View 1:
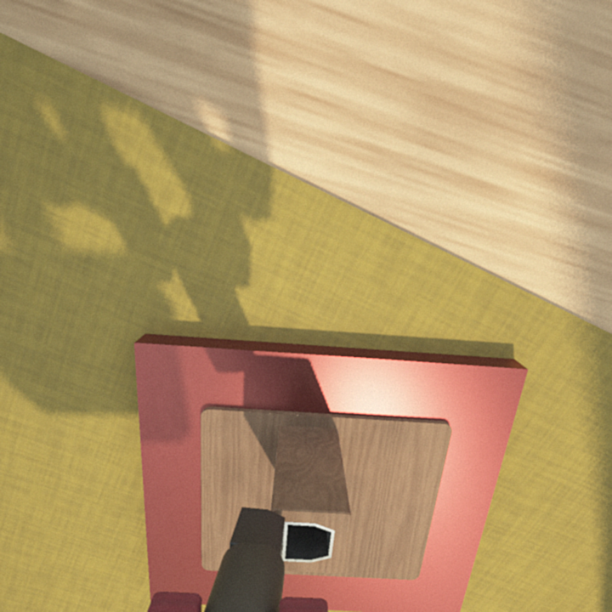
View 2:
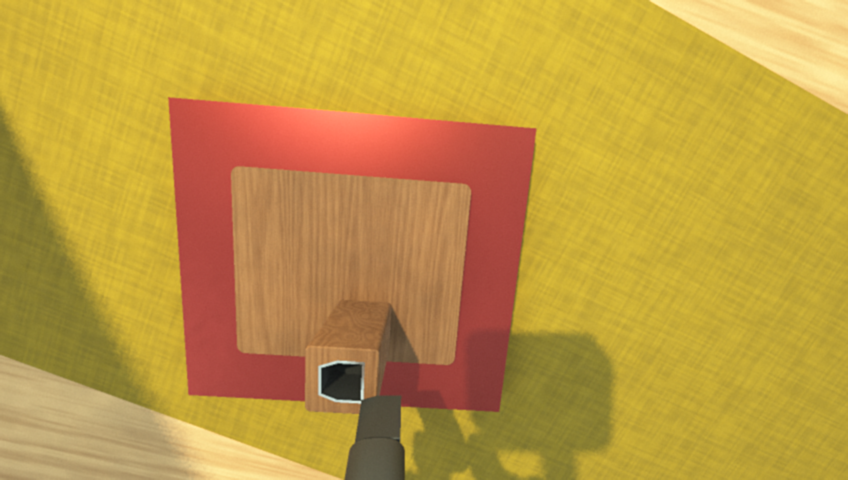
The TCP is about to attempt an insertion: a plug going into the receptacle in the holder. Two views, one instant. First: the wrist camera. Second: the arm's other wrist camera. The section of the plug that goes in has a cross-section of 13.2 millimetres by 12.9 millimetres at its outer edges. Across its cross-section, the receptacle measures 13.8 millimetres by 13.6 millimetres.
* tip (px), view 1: (262, 529)
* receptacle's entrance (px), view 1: (308, 542)
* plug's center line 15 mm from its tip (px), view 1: (252, 571)
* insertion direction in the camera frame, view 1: [-0.01, -0.29, 0.96]
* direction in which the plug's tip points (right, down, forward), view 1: [0.04, -0.08, 1.00]
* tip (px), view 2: (381, 409)
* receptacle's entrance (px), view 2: (341, 381)
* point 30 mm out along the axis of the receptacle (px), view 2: (309, 460)
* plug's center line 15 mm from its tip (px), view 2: (377, 455)
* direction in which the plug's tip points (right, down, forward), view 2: [-0.07, -0.38, 0.92]
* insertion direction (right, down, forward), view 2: [-0.02, -0.18, 0.98]
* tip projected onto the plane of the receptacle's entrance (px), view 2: (382, 403)
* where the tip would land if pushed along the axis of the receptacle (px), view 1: (263, 521)
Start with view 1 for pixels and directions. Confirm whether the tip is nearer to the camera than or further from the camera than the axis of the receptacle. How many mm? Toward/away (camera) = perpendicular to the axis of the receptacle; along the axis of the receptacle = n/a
8 mm nearer
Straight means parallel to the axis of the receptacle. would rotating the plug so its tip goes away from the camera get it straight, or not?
no
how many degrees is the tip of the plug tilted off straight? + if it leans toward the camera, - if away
-12°
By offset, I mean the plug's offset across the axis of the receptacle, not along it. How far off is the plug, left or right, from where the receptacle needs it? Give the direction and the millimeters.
14 mm left
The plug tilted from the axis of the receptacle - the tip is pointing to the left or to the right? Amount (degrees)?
3° right
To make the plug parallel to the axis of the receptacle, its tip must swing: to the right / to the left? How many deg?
3° left
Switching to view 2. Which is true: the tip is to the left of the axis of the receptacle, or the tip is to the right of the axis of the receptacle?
right
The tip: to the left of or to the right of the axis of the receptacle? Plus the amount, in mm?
15 mm right
